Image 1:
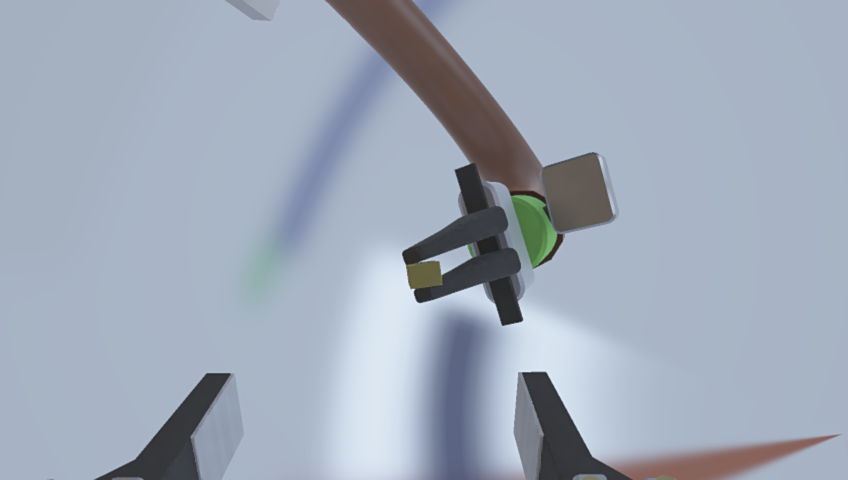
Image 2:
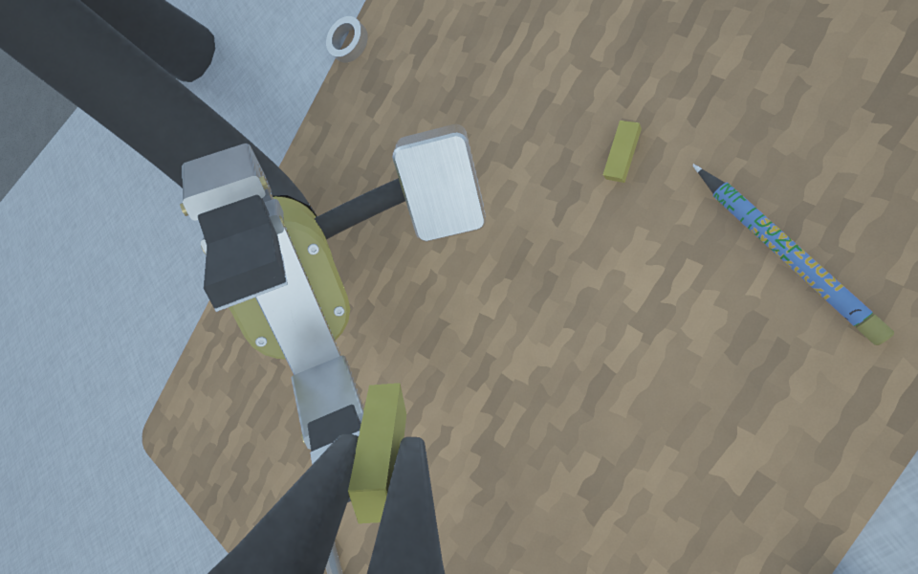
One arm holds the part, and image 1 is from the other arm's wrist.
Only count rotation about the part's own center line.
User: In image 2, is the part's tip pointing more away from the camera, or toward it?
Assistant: Away

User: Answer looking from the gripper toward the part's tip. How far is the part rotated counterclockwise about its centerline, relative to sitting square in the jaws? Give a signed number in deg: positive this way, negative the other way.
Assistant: 8.7
